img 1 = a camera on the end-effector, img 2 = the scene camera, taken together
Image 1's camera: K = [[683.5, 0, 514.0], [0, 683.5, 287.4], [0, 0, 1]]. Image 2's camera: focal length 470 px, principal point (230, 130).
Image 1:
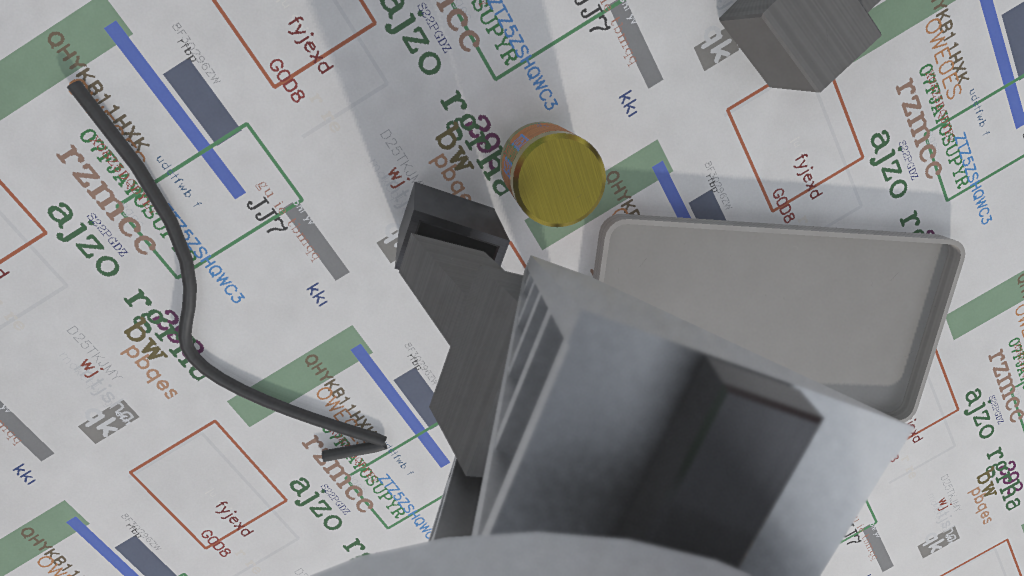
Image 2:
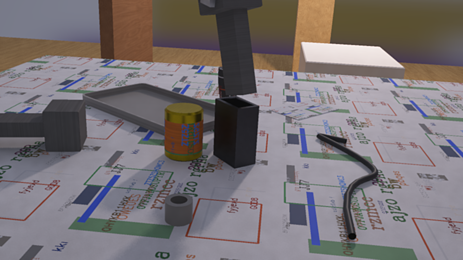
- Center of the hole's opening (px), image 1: (452, 254)
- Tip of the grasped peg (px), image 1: (442, 261)
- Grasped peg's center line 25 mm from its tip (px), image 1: (462, 284)
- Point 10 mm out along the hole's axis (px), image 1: (453, 262)
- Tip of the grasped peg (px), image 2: (241, 94)
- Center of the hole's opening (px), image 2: (236, 102)
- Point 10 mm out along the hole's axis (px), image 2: (237, 92)
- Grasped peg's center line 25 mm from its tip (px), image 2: (237, 68)
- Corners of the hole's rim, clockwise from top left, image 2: (220, 99), (235, 97), (253, 105), (238, 107)
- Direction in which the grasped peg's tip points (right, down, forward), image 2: [0.13, 0.98, 0.15]
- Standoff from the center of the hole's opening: 9.0 mm
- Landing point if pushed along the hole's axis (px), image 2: (240, 103)
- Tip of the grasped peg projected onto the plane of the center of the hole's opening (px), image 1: (441, 255)

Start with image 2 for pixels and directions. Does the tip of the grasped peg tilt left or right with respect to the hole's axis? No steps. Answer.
Right

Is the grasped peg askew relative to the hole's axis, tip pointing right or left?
Right

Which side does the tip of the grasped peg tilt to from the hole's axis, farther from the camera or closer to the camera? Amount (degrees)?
11° closer

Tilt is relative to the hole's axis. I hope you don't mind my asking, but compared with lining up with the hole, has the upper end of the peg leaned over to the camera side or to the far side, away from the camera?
Far side

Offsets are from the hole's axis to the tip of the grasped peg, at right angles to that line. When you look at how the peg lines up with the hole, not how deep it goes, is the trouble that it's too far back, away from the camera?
No

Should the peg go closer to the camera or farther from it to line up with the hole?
Farther

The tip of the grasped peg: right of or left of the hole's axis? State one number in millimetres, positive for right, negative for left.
3.7

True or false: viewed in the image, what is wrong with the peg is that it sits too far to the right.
True

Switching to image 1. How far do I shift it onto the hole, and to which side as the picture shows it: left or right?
4.4 mm to the right

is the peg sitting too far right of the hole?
no
